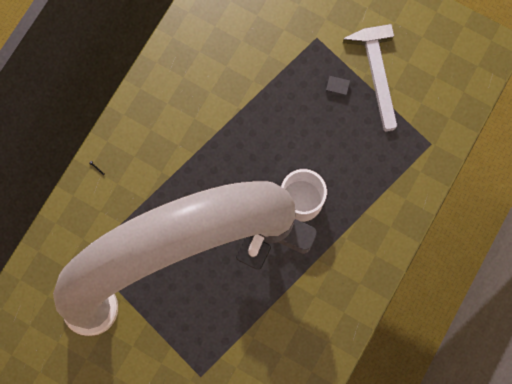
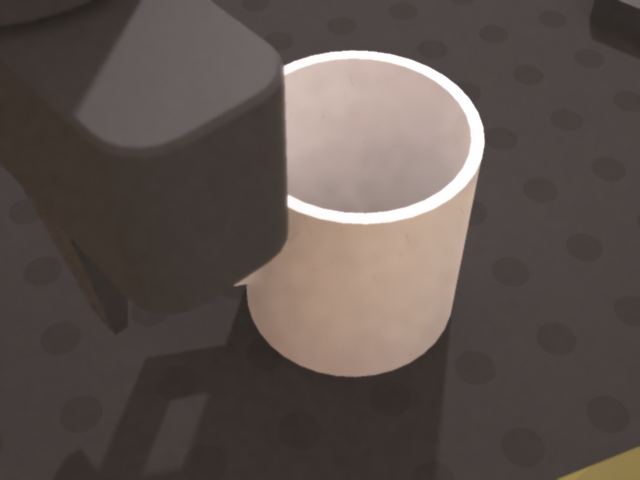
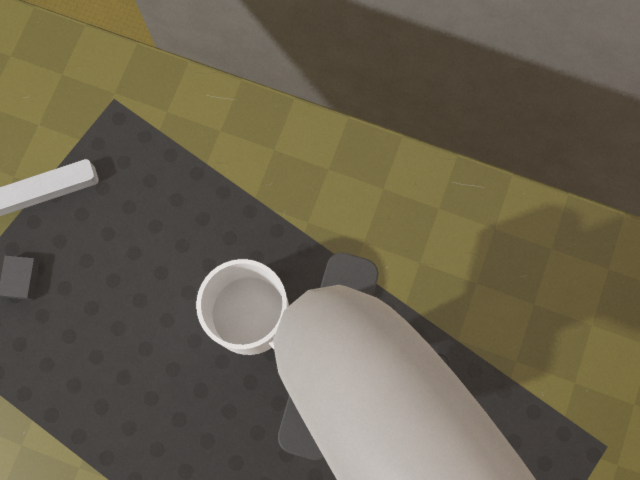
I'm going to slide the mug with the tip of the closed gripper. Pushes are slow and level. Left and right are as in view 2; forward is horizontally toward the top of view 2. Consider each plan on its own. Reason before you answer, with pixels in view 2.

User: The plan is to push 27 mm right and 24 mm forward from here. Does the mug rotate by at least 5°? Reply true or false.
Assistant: Center of mass: [335, 231]
Path: [110, 320] to [205, 260]
Looking along the push, its line passes 21 mm left of the center of mass.
Pushing on the left turns it clockwise.
Answer: true

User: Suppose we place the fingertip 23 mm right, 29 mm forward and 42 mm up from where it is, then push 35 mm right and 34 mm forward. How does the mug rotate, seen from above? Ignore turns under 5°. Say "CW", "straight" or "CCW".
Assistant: Center of mass: [335, 231]
Path: [179, 157] to [299, 83]
Looking along the push, its line passes 29 mm left of the center of mass.
Pushing on the left turns it clockwise.
Answer: CW

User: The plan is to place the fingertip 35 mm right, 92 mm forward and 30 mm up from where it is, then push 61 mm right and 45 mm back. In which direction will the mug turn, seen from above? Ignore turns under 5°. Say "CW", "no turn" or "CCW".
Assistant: Center of mass: [335, 231]
Path: [235, 57] to [416, 147]
Looking along the push, its line passes 26 mm left of the center of mass.
Pushing on the left turns it clockwise.
Answer: CW
